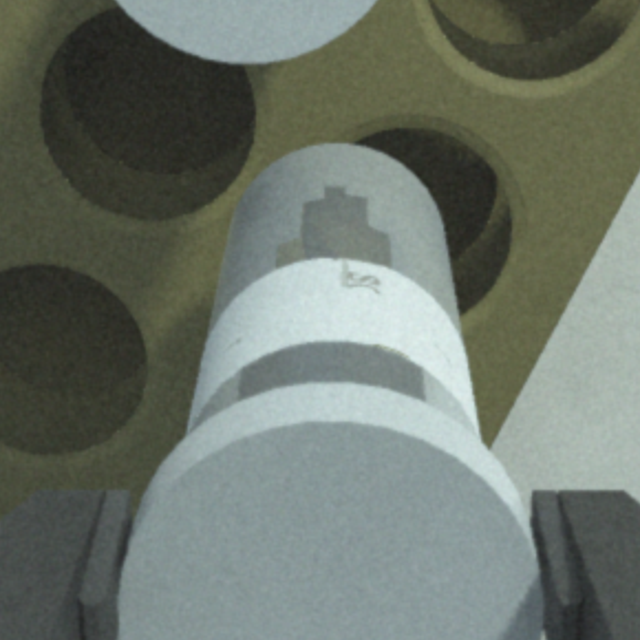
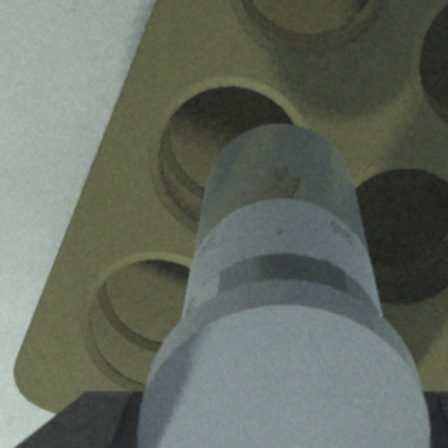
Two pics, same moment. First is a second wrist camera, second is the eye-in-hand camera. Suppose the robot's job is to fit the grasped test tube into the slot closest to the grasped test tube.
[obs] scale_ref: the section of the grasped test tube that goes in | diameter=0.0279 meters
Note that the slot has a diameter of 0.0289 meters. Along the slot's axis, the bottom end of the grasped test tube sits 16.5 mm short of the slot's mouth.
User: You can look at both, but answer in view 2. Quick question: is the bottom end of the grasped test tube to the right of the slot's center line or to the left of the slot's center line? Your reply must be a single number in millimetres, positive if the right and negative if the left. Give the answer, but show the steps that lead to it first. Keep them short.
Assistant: Tip at (279, 197), slot at (231, 161)
Gap along the axis ≈ 16.5 mm
Pushed straight in, it lands at (280, 175)
Its miss has a component of 49.0 px to the right
Scale that way ≈ 5.03 px/mm
Offset = 49.0 / 5.03 = 9.7 mm
So: 9.7
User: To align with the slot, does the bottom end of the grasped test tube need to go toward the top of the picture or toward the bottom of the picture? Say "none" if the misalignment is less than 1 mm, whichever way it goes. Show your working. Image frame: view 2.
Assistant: Tip at (279, 197), slot at (231, 161)
Gap along the axis ≈ 16.5 mm
Pushed straight in, it lands at (280, 175)
Its miss has a component of 13.7 px toward the bottom of the picture
Scale that way ≈ 5.0 px/mm
Offset = 13.7 / 5.0 = 2.7 mm
So: up
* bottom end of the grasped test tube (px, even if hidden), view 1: (336, 250)
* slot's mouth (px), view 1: (407, 234)
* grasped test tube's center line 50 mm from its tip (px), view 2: (281, 289)
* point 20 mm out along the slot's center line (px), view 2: (226, 188)
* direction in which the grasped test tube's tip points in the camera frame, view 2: [-0.01, -0.46, 0.89]
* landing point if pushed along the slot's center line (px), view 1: (336, 214)
